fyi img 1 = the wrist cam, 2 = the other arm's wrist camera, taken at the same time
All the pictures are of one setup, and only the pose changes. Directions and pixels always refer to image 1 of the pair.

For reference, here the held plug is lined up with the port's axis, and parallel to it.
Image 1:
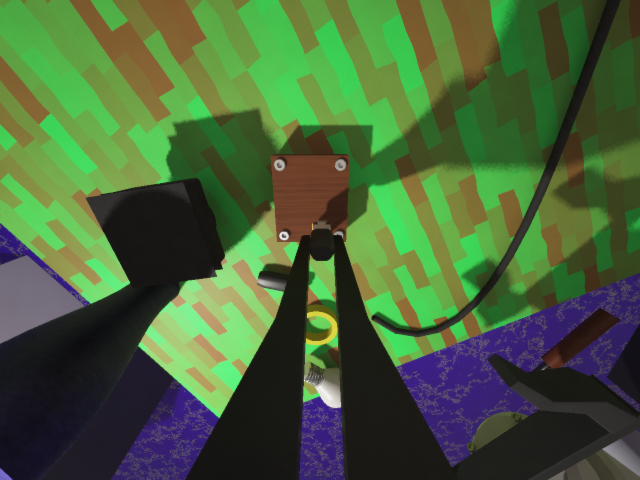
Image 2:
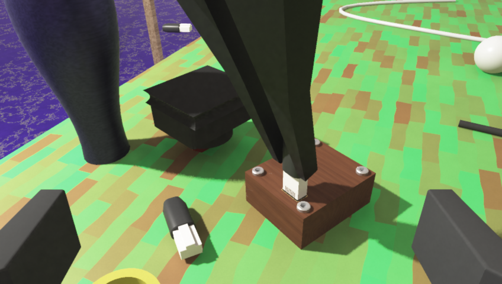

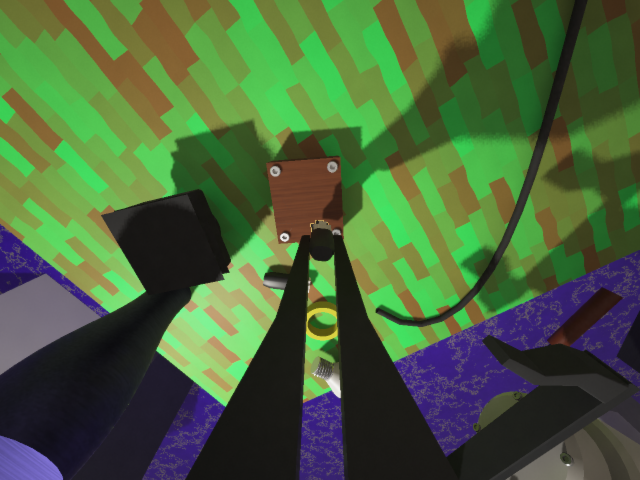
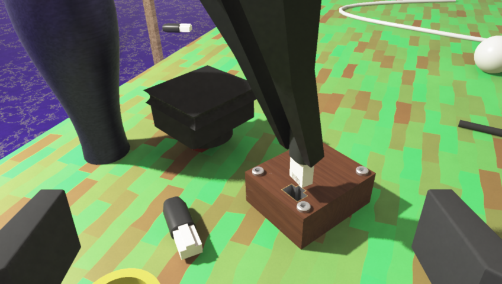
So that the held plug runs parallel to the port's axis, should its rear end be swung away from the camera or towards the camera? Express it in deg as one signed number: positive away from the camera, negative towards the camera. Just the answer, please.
0
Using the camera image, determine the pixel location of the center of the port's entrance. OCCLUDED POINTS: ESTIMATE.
(319, 228)
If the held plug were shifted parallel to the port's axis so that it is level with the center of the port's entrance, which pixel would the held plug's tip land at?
(321, 224)
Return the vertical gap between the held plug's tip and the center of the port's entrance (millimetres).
9

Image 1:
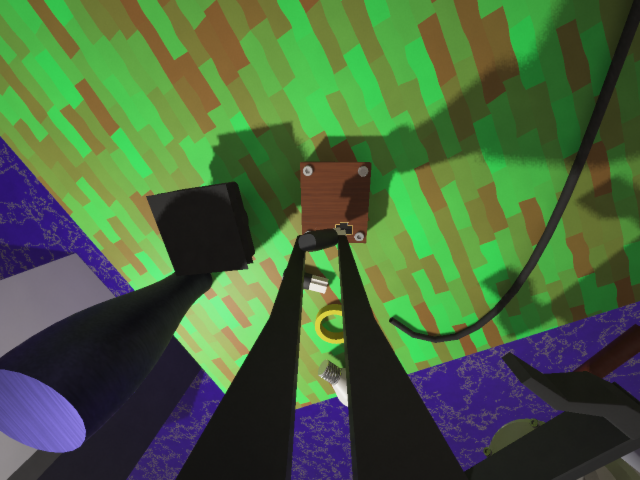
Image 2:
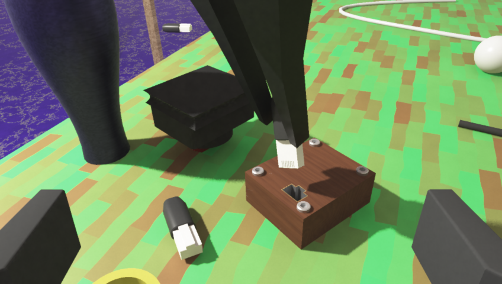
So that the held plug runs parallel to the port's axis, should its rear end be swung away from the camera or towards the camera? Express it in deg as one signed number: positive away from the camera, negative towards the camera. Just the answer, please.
12
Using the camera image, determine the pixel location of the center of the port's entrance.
(343, 229)
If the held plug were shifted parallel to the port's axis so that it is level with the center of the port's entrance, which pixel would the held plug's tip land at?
(339, 229)
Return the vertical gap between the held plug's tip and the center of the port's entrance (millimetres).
15
